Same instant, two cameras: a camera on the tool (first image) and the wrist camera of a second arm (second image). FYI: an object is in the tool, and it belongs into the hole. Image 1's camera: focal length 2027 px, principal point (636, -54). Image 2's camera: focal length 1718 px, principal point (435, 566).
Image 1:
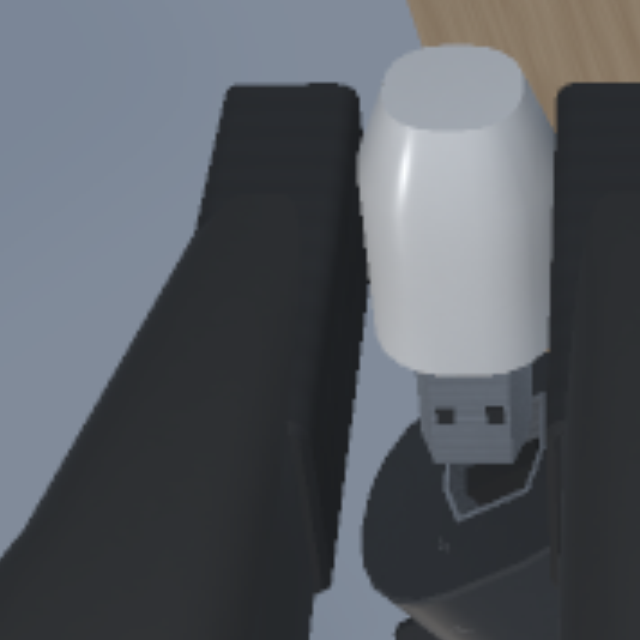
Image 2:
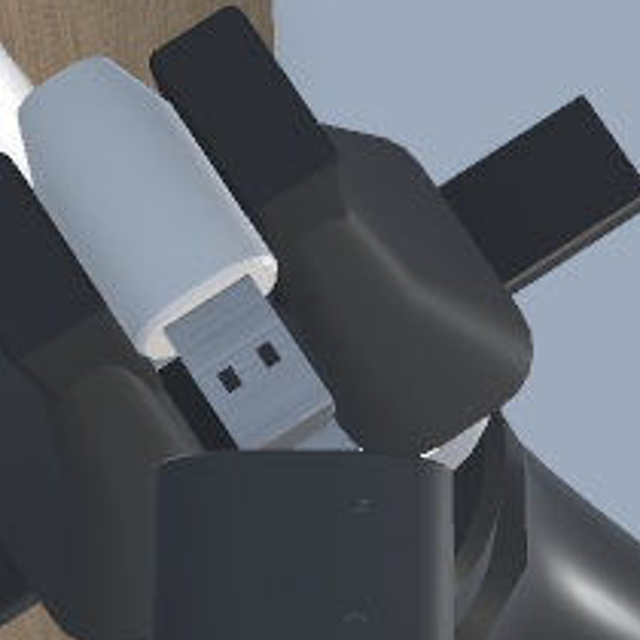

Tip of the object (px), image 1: (476, 425)
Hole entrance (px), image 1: (494, 459)
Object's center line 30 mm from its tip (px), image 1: (455, 127)
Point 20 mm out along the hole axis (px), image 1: (322, 310)
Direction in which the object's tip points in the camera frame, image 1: [0.00, 0.78, 0.62]
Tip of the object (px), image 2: (293, 437)
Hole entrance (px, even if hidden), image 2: (295, 470)
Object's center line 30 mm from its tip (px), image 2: (90, 130)
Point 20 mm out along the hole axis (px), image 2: (298, 226)
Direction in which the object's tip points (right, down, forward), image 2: [0.55, 0.83, -0.10]
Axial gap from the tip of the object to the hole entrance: 2 mm
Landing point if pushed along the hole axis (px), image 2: (293, 466)
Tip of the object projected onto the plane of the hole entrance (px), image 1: (494, 441)

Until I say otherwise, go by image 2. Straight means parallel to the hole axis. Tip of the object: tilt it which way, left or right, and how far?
33° to the left

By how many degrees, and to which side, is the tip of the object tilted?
33° to the right

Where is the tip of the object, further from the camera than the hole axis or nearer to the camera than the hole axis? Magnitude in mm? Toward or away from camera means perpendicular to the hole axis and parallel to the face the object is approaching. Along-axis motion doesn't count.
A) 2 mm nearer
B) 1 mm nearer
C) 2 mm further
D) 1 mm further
A
